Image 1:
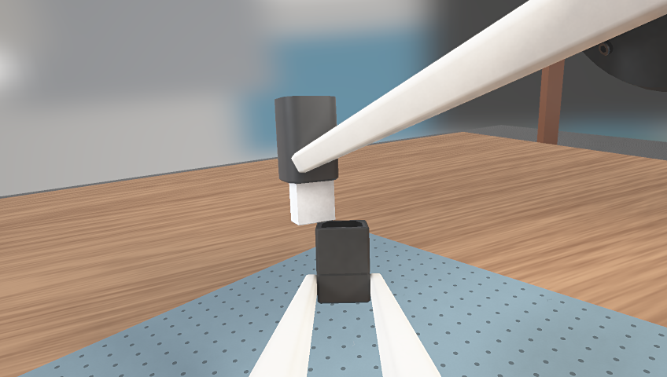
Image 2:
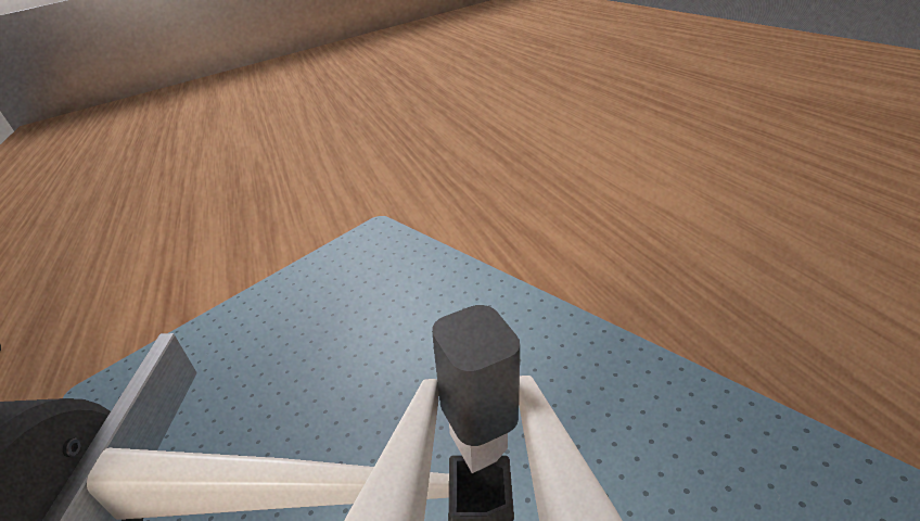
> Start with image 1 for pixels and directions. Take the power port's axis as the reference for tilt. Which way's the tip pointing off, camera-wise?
Away from the camera.
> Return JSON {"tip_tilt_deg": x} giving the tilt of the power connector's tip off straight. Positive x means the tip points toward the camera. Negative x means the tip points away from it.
{"tip_tilt_deg": -4}
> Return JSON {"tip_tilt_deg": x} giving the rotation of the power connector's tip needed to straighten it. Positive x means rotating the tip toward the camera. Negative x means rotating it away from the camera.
{"tip_tilt_deg": 4}
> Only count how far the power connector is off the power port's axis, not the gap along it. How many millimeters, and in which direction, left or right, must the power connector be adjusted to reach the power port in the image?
10 mm, right
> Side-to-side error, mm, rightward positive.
-10 mm
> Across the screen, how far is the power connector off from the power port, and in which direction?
10 mm to the left
